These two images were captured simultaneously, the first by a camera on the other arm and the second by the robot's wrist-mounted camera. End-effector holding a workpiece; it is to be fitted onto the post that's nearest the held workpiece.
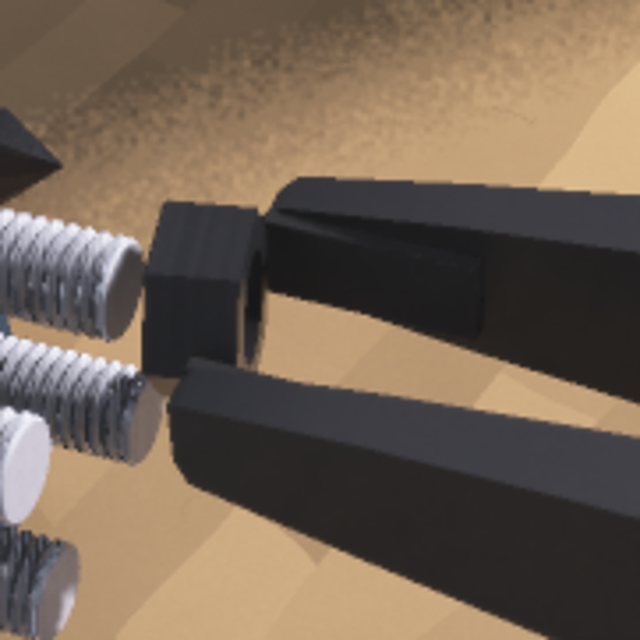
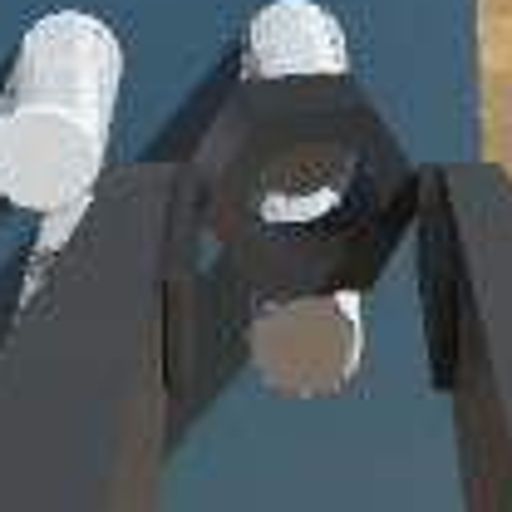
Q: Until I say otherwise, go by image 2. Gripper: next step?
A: Swing the workpiece's back end 11 degrees left, pivoting on its leading end. Then slide it straight on.
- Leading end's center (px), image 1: (160, 300)
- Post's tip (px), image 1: (124, 291)
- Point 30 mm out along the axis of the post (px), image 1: (441, 367)
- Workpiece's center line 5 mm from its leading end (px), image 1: (215, 304)
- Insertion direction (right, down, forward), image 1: [-0.95, -0.24, 0.20]
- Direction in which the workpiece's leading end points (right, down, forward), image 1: [-0.99, -0.09, 0.09]
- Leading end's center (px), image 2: (293, 164)
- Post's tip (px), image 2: (293, 147)
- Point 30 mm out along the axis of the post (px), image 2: (294, 307)
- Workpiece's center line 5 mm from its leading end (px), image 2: (306, 187)
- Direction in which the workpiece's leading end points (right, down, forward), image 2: [-0.19, -0.31, 0.93]
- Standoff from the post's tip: 3.5 mm
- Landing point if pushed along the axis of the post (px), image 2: (293, 147)
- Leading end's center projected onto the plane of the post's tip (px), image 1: (124, 291)
